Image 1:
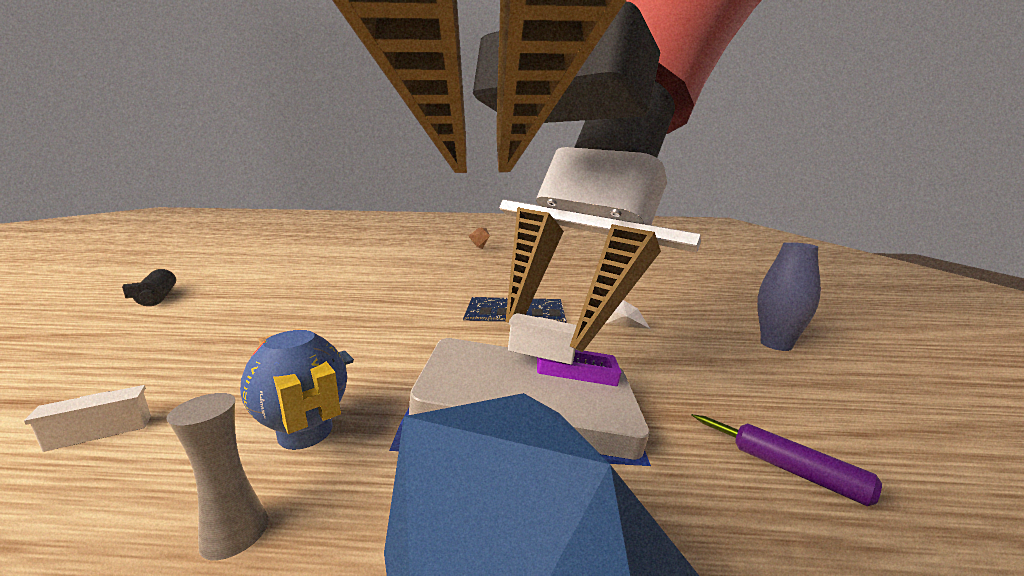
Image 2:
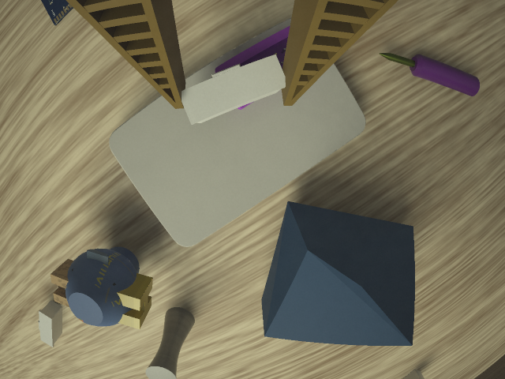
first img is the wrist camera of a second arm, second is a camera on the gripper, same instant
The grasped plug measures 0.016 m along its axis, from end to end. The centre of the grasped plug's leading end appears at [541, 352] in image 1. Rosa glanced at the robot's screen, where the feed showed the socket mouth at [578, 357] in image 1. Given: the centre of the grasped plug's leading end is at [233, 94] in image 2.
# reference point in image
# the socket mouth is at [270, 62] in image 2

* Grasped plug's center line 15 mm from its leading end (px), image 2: [233, 88]

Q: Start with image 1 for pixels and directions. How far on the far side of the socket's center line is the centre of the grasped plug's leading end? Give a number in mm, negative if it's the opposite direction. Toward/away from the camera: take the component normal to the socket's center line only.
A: -6

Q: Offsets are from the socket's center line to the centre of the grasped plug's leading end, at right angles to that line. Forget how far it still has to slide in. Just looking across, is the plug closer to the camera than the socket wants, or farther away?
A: closer
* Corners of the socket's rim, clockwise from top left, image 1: [546, 347], [608, 357], [612, 368], [547, 357]
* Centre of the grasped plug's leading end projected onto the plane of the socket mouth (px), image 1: [540, 354]

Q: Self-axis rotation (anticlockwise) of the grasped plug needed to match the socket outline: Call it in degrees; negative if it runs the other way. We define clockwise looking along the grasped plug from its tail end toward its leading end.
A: 11

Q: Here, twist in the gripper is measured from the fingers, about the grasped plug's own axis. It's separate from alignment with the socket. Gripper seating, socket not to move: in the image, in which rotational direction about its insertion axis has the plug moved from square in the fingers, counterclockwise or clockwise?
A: Counterclockwise

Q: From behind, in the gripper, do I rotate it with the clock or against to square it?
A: with
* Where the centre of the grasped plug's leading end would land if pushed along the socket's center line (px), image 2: [233, 94]
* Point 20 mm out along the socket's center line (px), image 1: [586, 321]
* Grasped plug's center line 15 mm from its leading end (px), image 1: [545, 325]
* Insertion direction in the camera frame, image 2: [-0.11, -0.18, 0.98]
